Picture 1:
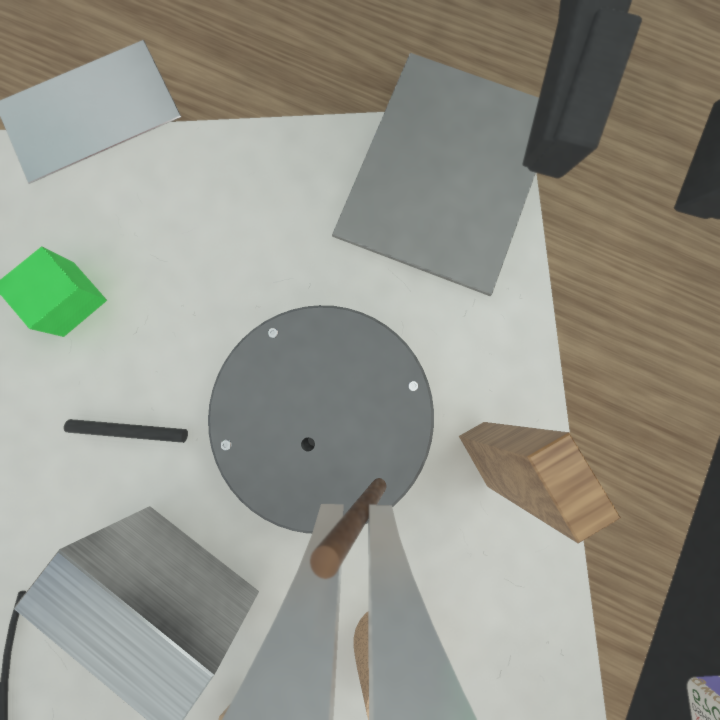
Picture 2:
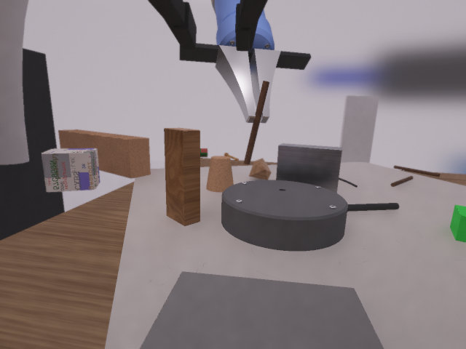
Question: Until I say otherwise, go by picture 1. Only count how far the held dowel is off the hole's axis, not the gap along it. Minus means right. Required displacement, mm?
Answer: 30.7 mm
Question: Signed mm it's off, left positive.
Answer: -30.7 mm
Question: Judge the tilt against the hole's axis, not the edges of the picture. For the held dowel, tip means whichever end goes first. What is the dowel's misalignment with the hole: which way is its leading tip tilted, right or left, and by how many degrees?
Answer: Right, 11 degrees
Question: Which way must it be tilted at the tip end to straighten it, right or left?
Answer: left
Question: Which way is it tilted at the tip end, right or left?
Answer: right
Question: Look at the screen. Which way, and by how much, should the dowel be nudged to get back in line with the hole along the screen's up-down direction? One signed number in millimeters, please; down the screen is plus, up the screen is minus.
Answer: -13.3 mm
